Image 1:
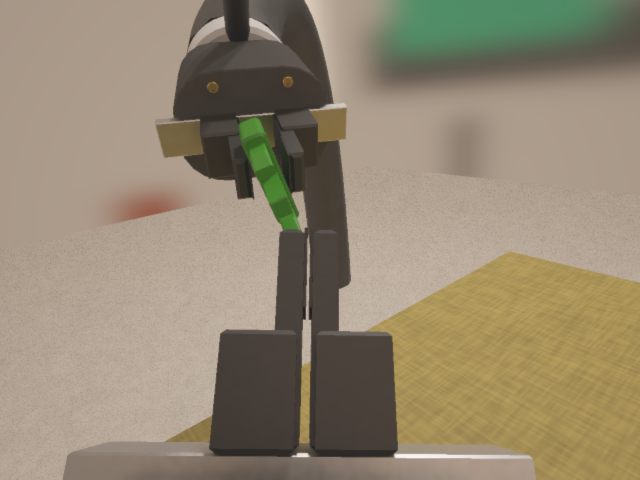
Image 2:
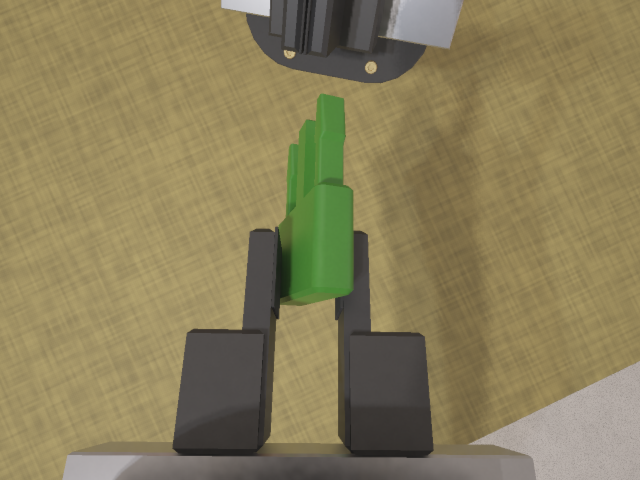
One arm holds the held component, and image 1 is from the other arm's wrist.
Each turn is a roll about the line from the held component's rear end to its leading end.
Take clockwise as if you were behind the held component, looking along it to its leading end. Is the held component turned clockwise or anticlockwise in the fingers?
clockwise
